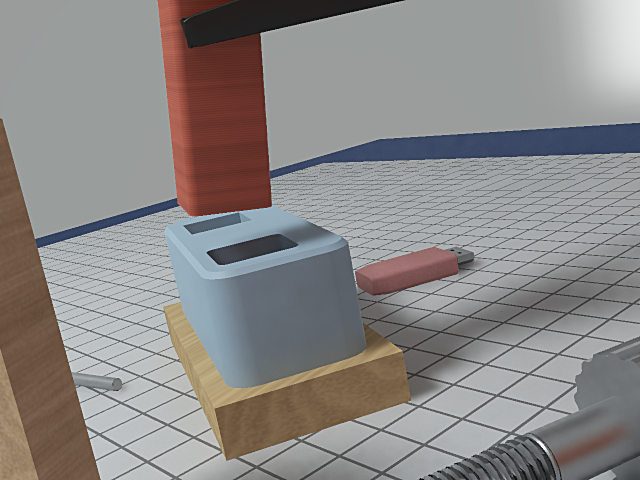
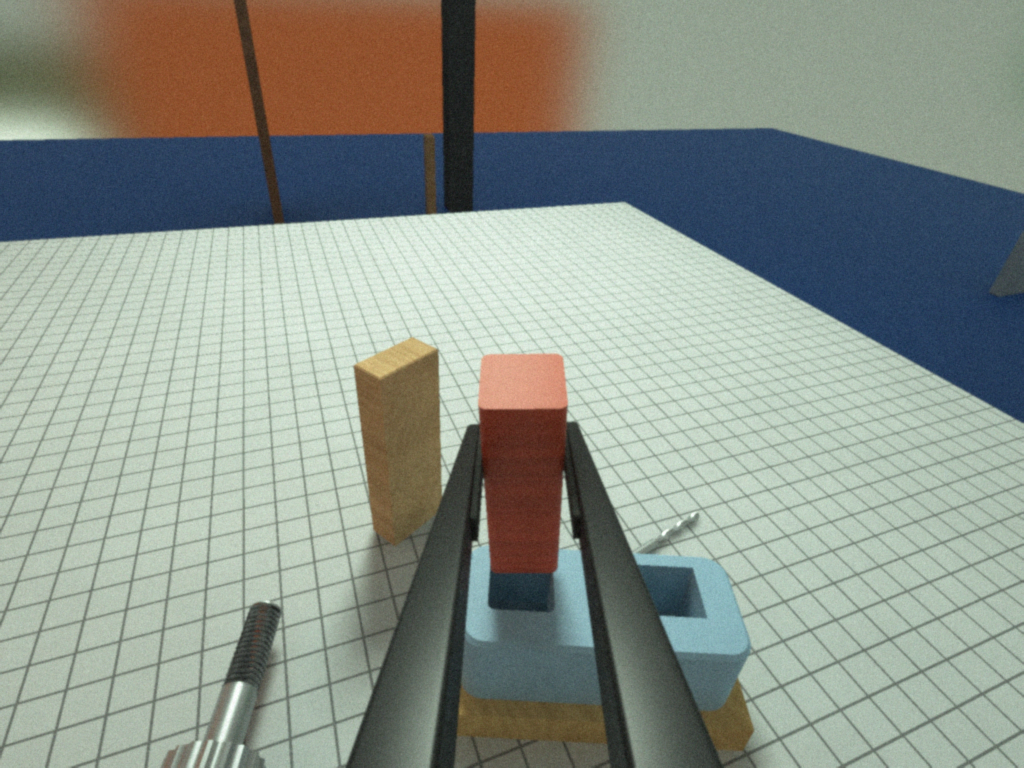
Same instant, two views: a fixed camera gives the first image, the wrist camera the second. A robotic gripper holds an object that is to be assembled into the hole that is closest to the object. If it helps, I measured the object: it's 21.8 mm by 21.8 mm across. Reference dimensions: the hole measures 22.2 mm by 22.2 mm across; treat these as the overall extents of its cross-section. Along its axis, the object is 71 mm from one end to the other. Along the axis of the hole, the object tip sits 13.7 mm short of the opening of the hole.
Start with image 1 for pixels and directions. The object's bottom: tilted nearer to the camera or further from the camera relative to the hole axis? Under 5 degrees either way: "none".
none
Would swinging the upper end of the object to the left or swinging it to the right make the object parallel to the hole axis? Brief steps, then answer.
Bottom at (223, 204)
50 mm back along its center line: (207, 10)
If it were straight, that would be at (182, 13)
The difference has a component of 24.7 px to the right
At about 3.97 px/mm, that's 24.7 / 3.97 = 6.2 mm
Its upper end leans asin(6.2 / 50) = 7° that way, so its bottom points to the left
Answer: Left
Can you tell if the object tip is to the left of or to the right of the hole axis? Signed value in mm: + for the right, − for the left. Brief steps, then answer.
Bottom at (223, 204), hole at (251, 248)
Gap along the axis ≈ 13.7 mm
Pushed straight in, it lands at (234, 253)
Its miss has a component of 17.6 px to the left
Scale that way ≈ 3.68 px/mm
Offset = 17.6 / 3.68 = 4.8 mm
Answer: -4.8
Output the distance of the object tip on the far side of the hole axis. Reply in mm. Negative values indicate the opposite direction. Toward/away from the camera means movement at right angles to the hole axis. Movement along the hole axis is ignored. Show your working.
Image 1: bottom at (223, 204), hole at (251, 248)
Image 2: bottom at (523, 543), hole at (521, 582)
Let g be the gap along the axis, d the offset away from image 1's camera, and s the offset to the right in image 1
s ≈ -4.8 mm
In image 1 it looks 13.2 mm out along the axis: 0.98 g + 0.22 d = 13.2
In image 2 it looks -0.5 mm across the axis (right is positive): 0.99 d - 0.11 s = -0.5
Solving: g = 13.7 mm, d = -1.0 mm
Answer: -1.0
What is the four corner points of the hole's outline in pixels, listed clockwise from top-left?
(204, 251), (278, 233), (300, 245), (219, 266)
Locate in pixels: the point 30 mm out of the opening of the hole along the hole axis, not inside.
(228, 140)
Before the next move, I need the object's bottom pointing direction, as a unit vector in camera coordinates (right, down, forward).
[0.05, 0.97, 0.25]
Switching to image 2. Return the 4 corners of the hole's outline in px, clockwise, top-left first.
(491, 554), (552, 557), (555, 612), (487, 609)
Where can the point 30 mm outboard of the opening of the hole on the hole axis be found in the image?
(527, 520)
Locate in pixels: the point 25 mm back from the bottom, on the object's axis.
(523, 496)
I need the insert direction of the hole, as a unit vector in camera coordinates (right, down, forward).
[-0.05, 0.83, 0.55]
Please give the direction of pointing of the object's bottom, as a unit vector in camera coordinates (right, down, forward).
[0.02, 0.76, 0.64]
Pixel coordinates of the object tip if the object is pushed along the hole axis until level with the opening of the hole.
(521, 570)
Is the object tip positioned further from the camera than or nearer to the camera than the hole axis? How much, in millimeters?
4.9 mm further
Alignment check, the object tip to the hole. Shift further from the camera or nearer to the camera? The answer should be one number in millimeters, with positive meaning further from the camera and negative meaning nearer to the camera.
-4.9
